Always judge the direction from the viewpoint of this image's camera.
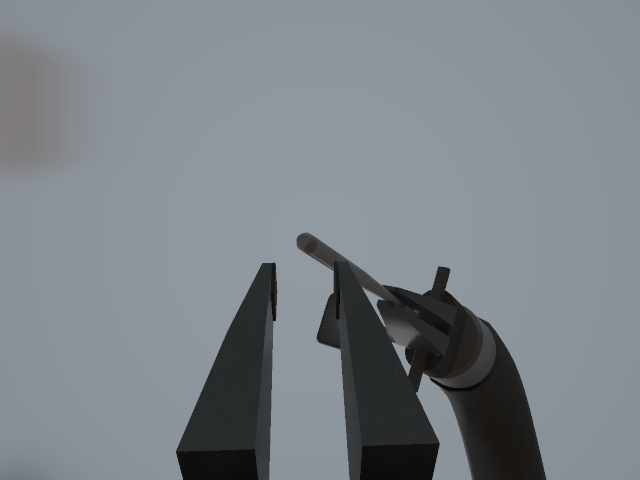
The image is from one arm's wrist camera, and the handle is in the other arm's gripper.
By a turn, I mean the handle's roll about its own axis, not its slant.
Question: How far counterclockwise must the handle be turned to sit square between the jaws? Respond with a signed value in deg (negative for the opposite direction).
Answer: 20
